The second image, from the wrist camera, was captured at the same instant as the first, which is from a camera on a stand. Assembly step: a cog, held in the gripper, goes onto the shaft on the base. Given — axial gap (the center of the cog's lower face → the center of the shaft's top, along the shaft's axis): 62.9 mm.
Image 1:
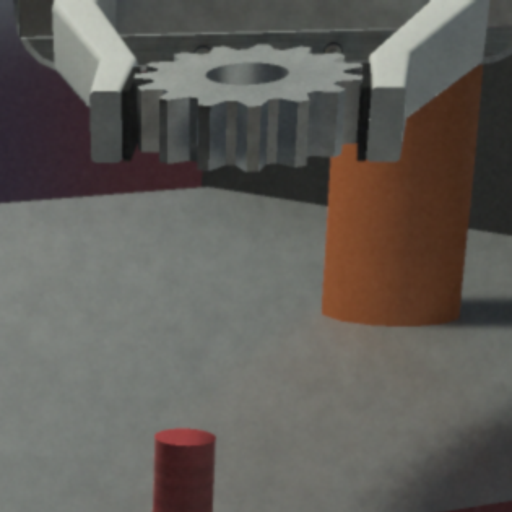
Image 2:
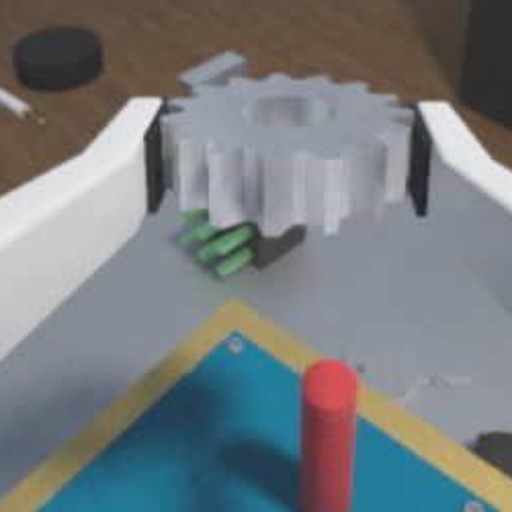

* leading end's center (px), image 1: (245, 135)
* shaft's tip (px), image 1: (185, 436)
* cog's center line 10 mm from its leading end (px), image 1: (246, 86)
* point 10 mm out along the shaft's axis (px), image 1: (186, 392)
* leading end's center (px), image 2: (287, 175)
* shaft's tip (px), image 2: (329, 383)
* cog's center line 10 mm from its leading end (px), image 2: (288, 123)
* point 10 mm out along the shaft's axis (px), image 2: (330, 353)
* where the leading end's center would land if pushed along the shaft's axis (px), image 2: (288, 400)
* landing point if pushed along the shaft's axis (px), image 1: (230, 433)

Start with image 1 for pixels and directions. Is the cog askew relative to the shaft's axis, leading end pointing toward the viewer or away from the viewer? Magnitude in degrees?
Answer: away, 13.0 deg

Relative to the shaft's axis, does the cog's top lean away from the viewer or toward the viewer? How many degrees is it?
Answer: toward, 13.0 deg

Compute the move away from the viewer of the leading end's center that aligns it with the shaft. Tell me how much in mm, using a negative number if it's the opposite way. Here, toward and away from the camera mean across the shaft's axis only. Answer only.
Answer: -4

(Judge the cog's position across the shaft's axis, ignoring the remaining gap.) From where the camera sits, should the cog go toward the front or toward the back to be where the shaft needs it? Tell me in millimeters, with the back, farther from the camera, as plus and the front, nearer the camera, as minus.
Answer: -4 mm
